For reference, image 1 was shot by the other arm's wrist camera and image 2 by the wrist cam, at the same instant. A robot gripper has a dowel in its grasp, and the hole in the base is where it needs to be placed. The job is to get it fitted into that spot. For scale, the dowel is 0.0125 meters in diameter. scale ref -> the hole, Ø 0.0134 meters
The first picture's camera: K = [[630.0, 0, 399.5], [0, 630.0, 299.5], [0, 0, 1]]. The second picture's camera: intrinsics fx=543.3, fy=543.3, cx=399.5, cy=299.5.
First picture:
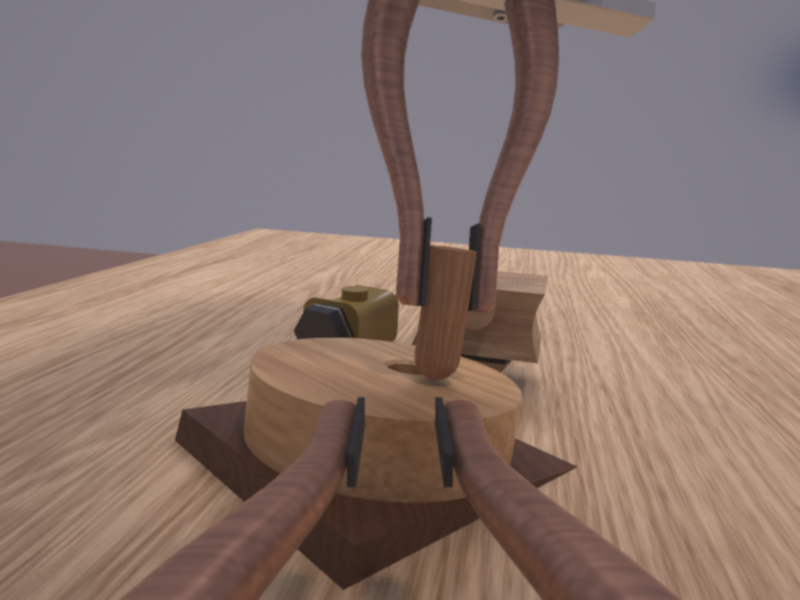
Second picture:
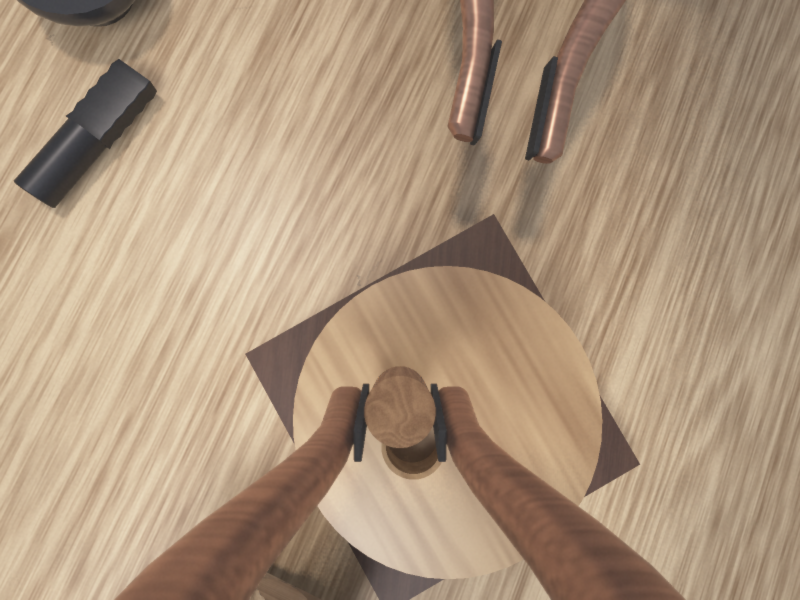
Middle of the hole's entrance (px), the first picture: (410, 367)
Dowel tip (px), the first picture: (434, 378)
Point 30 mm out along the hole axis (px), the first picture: (424, 265)
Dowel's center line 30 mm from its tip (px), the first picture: (450, 269)
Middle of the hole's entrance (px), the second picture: (413, 446)
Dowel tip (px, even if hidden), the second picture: (400, 390)
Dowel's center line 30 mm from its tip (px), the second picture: (399, 407)
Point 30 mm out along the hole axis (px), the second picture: (417, 480)
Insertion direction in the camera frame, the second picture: [0.00, 0.06, 1.00]
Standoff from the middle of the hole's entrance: 1.0 mm
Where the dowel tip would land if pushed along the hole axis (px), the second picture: (400, 390)
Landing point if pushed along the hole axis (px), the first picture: (433, 381)

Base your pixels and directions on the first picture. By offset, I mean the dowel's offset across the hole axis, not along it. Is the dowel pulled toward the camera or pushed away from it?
pulled

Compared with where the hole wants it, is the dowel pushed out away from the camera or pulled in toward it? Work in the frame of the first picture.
Pulled in
